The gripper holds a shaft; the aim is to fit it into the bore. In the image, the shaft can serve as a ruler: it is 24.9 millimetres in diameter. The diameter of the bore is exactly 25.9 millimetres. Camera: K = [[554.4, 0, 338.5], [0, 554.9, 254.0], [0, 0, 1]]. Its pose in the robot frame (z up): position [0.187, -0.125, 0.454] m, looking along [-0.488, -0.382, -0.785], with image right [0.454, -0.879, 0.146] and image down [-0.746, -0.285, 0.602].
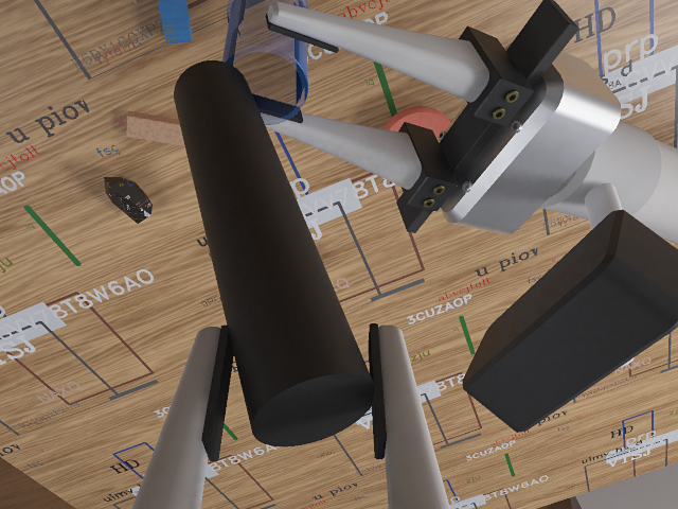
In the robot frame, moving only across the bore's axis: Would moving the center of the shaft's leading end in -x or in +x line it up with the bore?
+x

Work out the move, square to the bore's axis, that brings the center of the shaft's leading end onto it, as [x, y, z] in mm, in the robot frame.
[7.9, -15.0, 1.6]

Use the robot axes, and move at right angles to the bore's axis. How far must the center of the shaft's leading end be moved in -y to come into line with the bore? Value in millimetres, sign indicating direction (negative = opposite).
15.0

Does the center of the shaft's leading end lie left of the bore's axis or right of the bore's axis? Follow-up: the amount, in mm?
left, 16.5 mm

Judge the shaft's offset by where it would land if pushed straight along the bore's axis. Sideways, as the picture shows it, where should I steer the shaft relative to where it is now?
Further right

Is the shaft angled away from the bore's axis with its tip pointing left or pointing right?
left

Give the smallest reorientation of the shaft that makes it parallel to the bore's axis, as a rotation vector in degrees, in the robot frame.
[-13, -8, -3]

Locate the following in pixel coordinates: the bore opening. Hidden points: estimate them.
(263, 88)

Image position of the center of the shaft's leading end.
(212, 95)

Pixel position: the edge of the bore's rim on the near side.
(269, 52)

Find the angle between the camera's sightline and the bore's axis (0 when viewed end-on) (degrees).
31 degrees

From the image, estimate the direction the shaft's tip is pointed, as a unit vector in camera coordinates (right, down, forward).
[-0.31, -0.69, 0.65]

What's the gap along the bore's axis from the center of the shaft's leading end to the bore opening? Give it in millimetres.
3.9 mm

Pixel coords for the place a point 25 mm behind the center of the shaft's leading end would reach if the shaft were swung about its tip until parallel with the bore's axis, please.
(204, 140)

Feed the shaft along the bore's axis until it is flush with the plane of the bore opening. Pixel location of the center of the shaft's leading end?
(213, 89)

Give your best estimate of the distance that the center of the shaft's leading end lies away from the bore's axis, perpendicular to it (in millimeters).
17.0 mm
